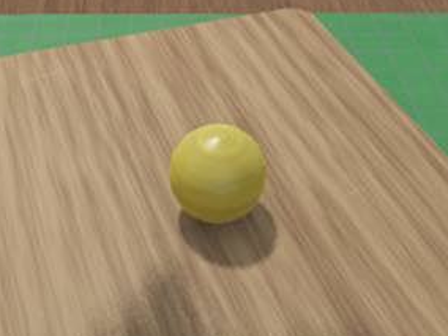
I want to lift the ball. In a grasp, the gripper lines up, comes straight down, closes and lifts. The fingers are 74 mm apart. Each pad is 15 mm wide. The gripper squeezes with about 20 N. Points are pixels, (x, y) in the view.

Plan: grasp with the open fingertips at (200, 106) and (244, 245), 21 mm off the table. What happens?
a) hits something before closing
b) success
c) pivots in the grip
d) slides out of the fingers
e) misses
b
